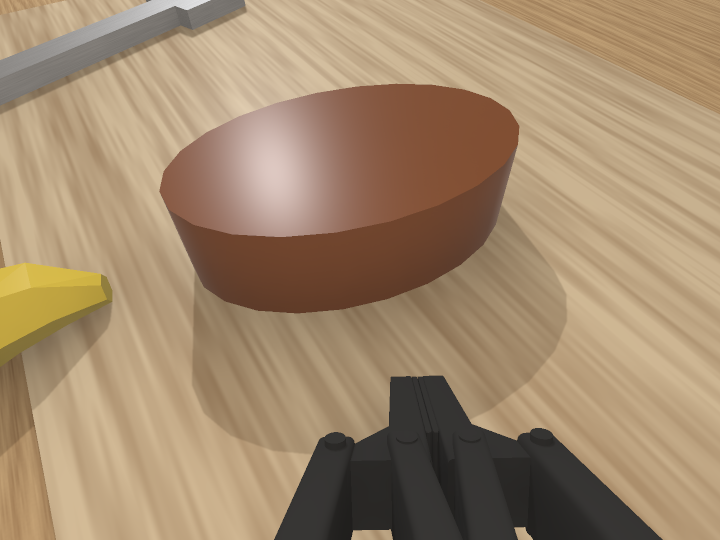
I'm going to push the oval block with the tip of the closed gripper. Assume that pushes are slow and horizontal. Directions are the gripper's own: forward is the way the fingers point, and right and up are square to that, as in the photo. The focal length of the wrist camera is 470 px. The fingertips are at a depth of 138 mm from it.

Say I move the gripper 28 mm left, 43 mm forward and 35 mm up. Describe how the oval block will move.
It slides, and turns clockwise by about 15° (seen from above).
